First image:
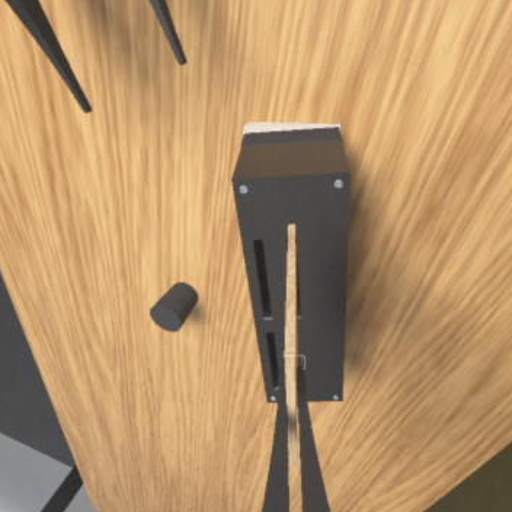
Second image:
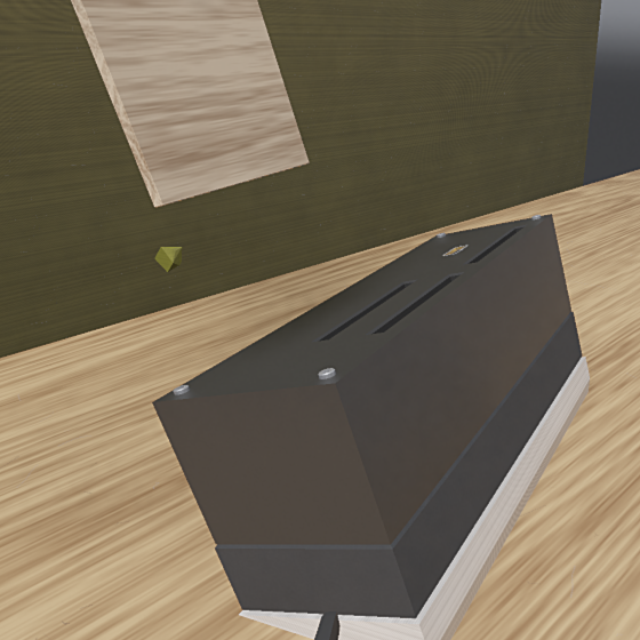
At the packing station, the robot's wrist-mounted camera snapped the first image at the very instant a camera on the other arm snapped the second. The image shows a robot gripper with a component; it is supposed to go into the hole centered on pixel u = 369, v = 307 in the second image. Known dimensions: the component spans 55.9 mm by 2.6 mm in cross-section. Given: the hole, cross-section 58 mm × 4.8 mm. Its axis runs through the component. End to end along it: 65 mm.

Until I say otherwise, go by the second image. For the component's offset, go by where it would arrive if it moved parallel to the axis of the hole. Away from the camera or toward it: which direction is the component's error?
Toward the camera.
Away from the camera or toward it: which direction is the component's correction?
Away from the camera.
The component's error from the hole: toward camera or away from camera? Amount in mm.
Toward camera, 29.3 mm.
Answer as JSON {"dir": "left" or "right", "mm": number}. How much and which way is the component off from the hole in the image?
{"dir": "left", "mm": 22.8}
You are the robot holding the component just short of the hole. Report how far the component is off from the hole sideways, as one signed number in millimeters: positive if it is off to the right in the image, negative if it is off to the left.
-22.8 mm
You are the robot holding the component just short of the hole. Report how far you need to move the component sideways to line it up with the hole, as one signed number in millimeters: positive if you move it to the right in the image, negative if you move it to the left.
+22.8 mm
